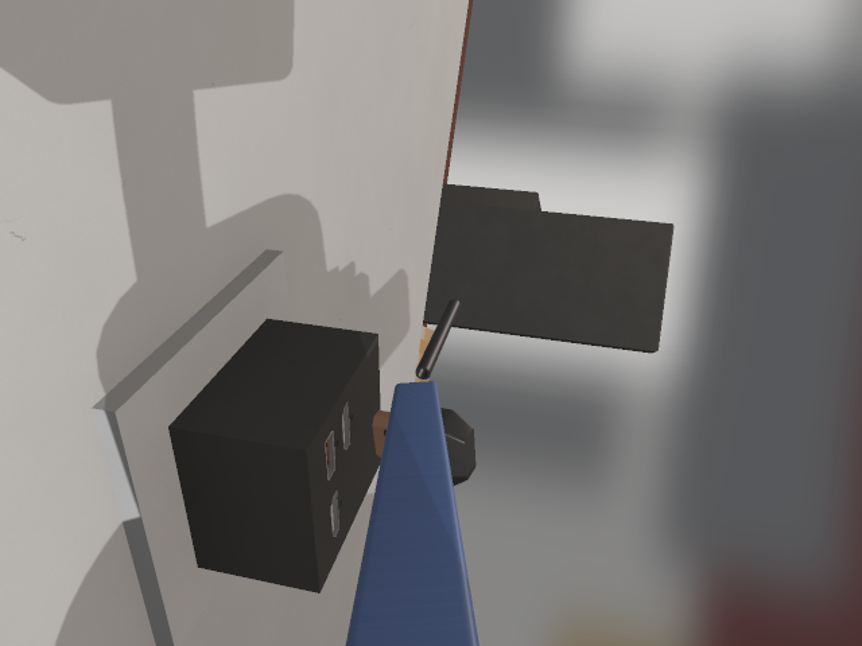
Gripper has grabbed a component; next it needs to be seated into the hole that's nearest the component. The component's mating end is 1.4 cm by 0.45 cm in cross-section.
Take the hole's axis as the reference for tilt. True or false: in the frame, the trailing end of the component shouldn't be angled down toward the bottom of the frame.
True

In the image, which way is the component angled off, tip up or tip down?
Tip up

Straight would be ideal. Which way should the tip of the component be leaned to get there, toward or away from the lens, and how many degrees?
Toward the lens, 12°

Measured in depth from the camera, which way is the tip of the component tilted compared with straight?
Away from the camera

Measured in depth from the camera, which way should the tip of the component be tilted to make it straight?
Toward the camera
